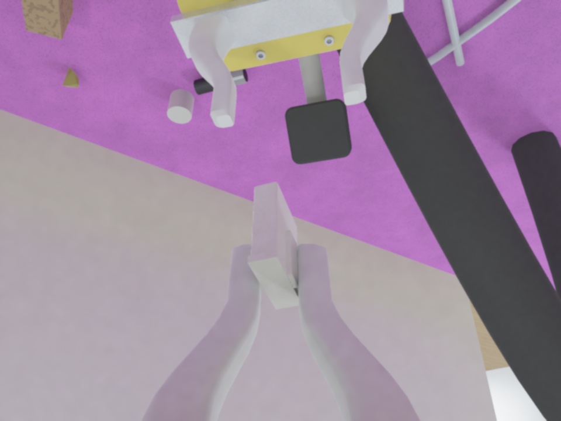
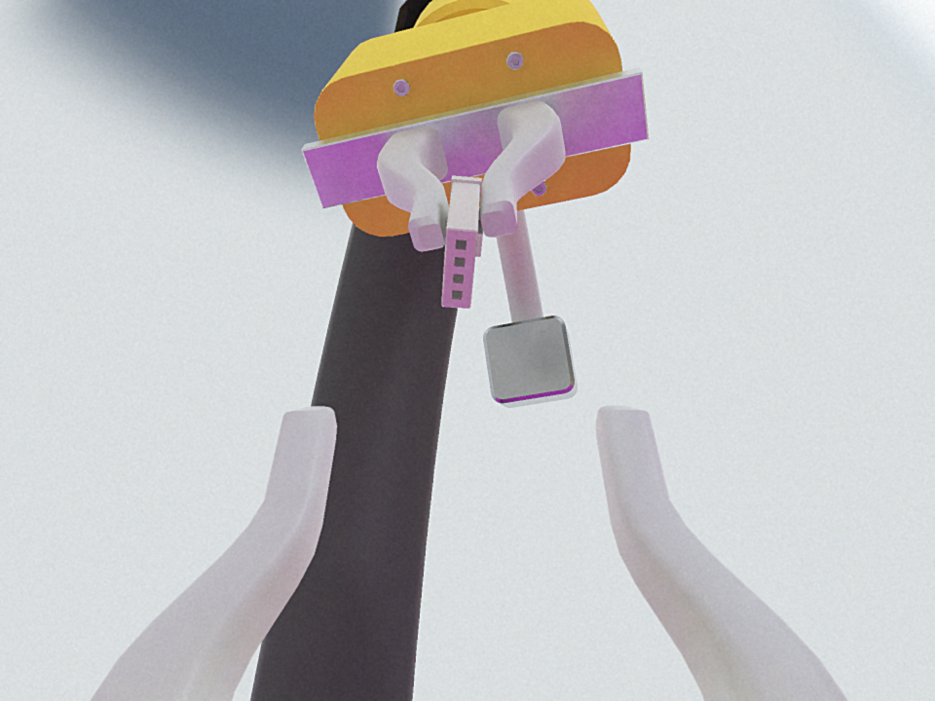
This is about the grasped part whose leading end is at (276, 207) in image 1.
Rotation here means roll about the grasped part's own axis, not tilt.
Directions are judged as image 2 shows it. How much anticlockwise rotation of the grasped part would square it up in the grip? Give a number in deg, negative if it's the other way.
18
